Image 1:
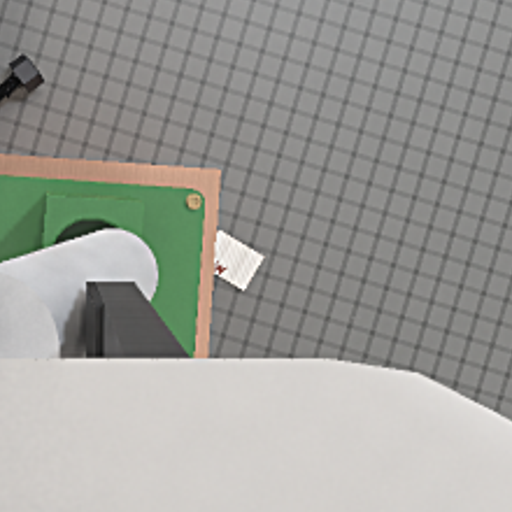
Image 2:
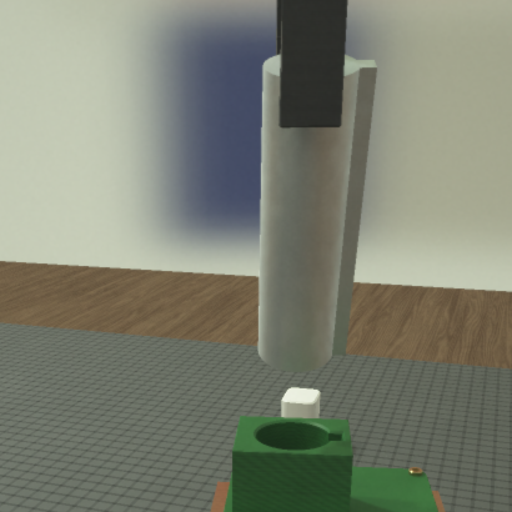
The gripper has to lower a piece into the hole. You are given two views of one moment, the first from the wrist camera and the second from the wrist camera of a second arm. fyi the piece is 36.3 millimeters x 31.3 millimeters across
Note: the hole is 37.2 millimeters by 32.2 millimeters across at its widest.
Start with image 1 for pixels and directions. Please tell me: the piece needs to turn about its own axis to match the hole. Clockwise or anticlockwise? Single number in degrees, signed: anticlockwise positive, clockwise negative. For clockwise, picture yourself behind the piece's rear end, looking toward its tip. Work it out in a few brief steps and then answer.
Across its tip, its midline runs from (113,325) to (113,221)
Matched to the hole, that would run from (110,324) to (117,221)
So it's rolled about 4° anticlockwise
=> -4
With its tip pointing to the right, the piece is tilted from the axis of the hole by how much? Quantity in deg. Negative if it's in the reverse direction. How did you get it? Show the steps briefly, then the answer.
Tip at (113,273)
50 mm back along its center line: (72,296)
If it were straight, that would be at (129,298)
The difference has a component of 55.4 px to the left
At about 3.49 px/mm, that's 55.4 / 3.49 = 15.9 mm
Its rear end leans asin(15.9 / 50) = 19° that way, so its tip points to the right
=> 19
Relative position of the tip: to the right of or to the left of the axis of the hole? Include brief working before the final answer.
Tip at (113,273), hole at (91,260)
Gap along the axis ≈ 36.1 mm
Pushed straight in, it lands at (105,260)
Its miss has a component of 14.5 px to the right
Scale that way ≈ 2.52 px/mm
Offset = 14.5 / 2.52 = 5.8 mm
=> right
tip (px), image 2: (295,349)
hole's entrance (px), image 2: (293,434)
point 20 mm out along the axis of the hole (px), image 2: (294,390)
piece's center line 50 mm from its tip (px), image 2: (301,241)
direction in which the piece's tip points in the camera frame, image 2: [0.03, 0.75, 0.66]
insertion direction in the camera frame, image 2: [0.01, 0.92, 0.39]
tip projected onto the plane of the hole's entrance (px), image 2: (292,428)
